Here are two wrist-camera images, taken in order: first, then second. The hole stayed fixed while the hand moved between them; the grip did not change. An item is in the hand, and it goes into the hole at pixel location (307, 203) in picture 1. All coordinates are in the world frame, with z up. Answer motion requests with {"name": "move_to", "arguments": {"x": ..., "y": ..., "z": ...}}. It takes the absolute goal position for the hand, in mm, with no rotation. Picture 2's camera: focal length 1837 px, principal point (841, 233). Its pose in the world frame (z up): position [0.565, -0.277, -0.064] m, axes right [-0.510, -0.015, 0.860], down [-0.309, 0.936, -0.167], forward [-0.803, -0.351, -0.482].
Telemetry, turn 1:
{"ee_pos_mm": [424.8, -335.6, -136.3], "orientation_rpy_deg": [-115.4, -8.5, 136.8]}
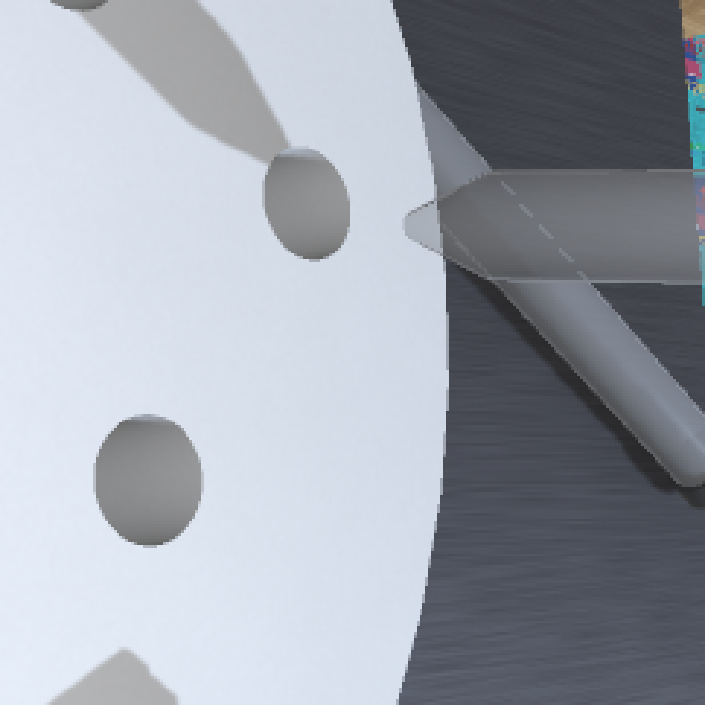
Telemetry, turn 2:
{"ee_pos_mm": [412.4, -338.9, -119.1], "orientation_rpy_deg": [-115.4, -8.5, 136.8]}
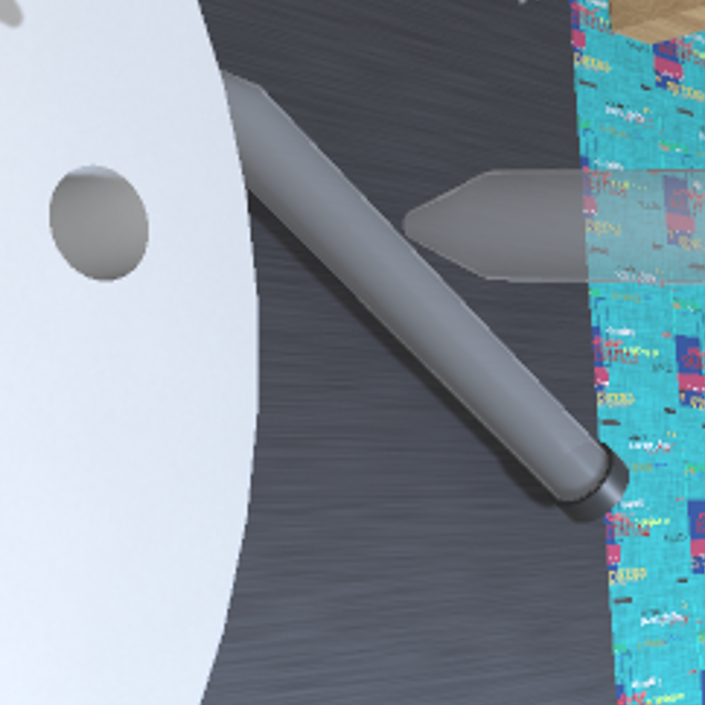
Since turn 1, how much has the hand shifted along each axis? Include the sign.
[-12.4, -3.3, 17.2]
